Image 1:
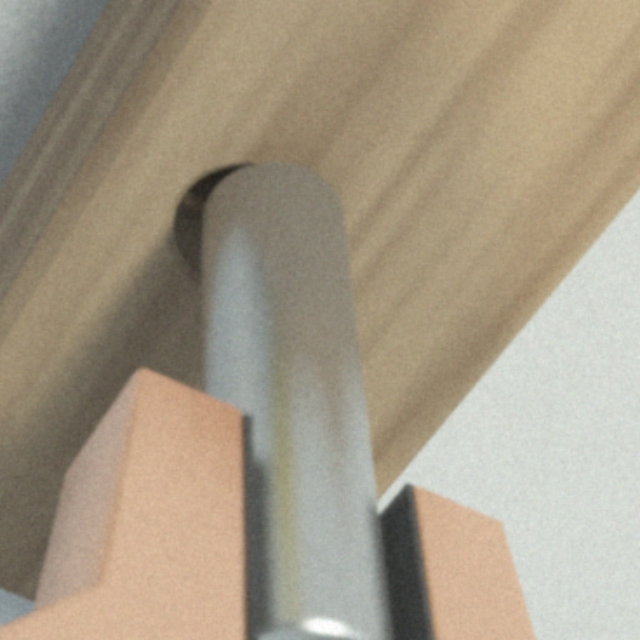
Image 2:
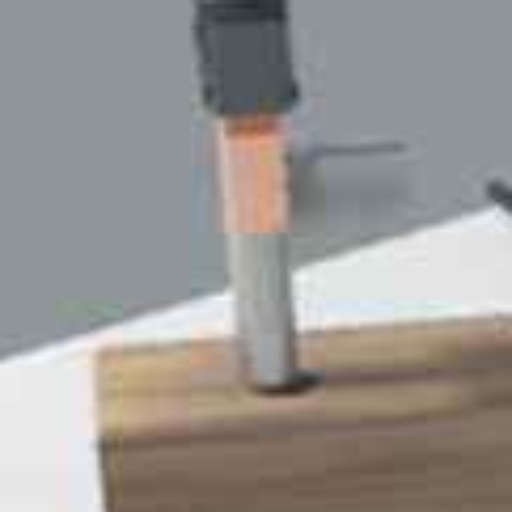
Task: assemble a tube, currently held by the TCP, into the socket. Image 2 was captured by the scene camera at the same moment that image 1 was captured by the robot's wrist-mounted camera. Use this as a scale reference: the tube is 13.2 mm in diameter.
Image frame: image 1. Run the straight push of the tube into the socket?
Not yet. Tilt the tube's rear end 3° to the left, pivoting on its leading end. Move the tube 0.002 m to the left and 0.003 m further from the camera. Then push it straight in.
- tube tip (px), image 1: (273, 222)
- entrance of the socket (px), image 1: (246, 233)
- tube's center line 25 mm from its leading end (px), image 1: (282, 396)
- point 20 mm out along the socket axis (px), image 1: (237, 361)
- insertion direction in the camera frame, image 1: [0.00, -0.57, 0.82]
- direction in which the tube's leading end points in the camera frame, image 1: [-0.05, -0.60, 0.80]
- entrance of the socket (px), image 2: (286, 383)
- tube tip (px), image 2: (269, 373)
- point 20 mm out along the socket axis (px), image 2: (280, 297)
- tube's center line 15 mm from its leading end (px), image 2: (263, 308)
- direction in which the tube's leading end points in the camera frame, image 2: [0.03, 0.88, 0.48]
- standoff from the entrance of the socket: 0.002 m
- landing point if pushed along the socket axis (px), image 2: (269, 382)
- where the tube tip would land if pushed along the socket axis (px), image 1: (274, 210)
